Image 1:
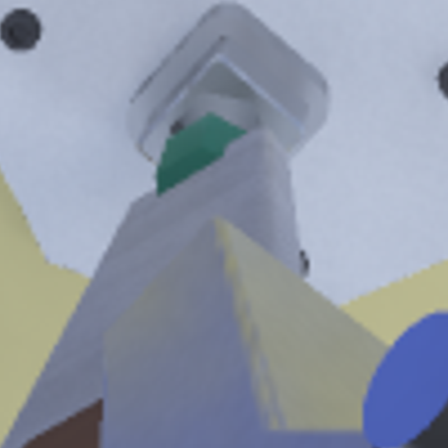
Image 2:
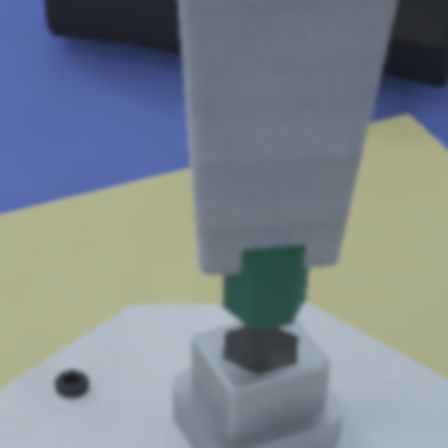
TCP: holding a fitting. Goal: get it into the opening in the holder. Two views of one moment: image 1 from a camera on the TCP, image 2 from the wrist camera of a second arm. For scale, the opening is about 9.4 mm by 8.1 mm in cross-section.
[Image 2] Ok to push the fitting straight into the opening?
Not yet. Twist the fitting 16° counterclockwise, as seen from its tail end. Then guide it straight in.
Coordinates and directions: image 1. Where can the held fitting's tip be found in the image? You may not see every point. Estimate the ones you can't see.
(214, 161)
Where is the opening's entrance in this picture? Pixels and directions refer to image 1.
(219, 139)
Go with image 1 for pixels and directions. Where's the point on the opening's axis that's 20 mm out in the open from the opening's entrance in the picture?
(198, 224)
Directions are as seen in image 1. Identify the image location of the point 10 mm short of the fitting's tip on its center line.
(203, 205)
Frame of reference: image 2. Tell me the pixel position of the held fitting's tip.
(264, 305)
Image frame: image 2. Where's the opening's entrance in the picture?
(260, 347)
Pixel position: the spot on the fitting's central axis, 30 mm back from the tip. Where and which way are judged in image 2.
(284, 34)
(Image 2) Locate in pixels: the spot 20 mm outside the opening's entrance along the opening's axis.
(272, 187)
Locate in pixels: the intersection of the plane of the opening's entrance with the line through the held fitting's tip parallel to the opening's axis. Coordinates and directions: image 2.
(261, 347)
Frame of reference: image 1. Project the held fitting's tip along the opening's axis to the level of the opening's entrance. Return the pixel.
(219, 139)
